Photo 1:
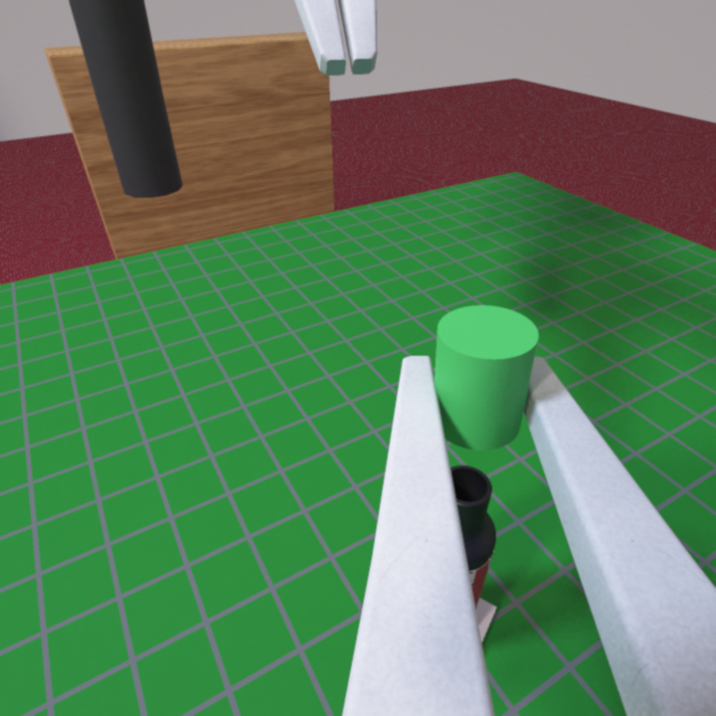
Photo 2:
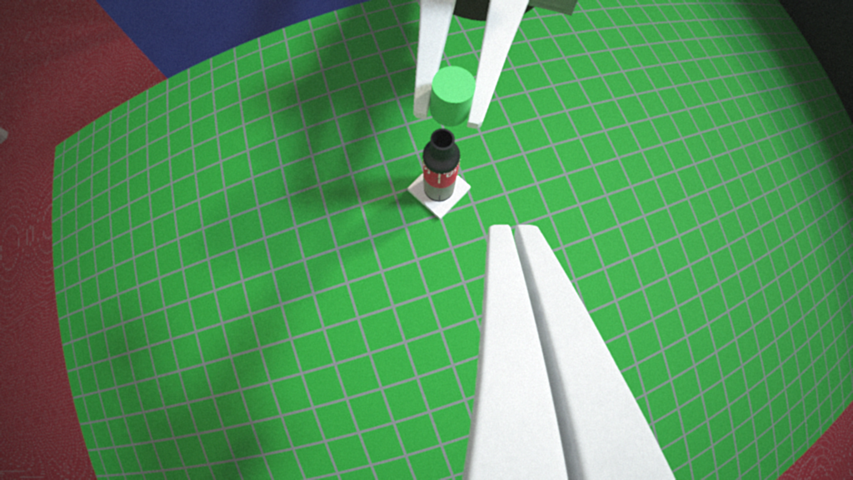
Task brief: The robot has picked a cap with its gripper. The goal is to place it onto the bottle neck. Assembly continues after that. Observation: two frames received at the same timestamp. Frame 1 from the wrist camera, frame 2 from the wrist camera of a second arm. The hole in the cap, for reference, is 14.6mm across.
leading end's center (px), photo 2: (449, 109)
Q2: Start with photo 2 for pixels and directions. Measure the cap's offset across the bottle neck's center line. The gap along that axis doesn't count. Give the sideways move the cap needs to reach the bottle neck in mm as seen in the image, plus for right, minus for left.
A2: -2.2 mm
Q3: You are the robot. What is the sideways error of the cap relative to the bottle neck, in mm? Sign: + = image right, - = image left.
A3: +2.2 mm
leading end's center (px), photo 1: (475, 420)
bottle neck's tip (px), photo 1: (466, 484)
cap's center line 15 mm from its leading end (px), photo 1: (482, 364)
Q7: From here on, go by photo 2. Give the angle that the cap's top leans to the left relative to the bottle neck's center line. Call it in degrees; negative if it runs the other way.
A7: -2
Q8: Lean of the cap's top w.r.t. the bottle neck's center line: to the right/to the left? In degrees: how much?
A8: right, 2°
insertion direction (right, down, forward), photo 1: [0.00, 0.77, 0.64]
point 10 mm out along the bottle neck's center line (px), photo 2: (443, 129)
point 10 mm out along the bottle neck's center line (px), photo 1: (471, 458)
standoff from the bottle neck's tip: 25.9 mm
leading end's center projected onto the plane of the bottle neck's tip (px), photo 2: (447, 134)
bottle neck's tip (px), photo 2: (442, 138)
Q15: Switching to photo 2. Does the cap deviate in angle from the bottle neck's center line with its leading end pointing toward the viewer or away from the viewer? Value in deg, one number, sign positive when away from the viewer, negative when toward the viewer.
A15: 2
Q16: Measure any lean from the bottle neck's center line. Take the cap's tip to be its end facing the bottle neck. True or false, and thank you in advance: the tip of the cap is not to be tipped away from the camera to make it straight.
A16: True
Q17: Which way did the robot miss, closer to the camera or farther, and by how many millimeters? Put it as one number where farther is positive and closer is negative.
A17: +2.9 mm
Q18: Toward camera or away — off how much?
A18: 2.9 mm away from the camera.
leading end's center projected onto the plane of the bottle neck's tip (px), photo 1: (460, 494)
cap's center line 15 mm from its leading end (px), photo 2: (452, 93)
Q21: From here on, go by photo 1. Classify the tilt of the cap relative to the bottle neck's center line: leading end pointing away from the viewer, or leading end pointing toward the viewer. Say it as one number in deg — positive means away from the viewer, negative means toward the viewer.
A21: -1
